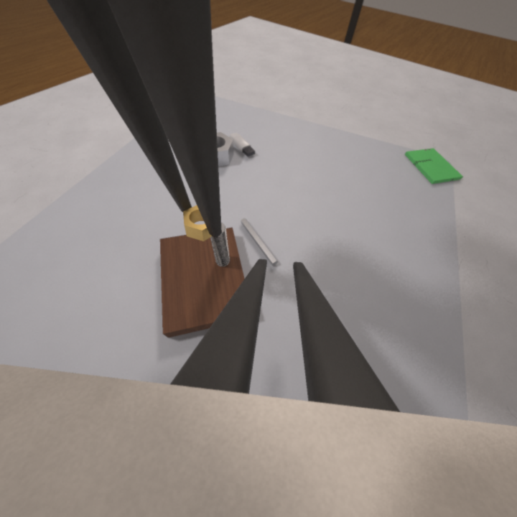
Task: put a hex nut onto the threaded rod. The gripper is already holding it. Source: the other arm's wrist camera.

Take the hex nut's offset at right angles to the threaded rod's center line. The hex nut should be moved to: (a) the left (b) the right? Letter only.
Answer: b
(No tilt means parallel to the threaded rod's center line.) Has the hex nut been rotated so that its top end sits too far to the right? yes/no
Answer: yes
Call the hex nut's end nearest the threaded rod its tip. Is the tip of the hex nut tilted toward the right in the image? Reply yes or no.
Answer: no
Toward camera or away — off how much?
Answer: 5.8 mm toward the camera.
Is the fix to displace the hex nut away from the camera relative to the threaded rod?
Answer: Yes
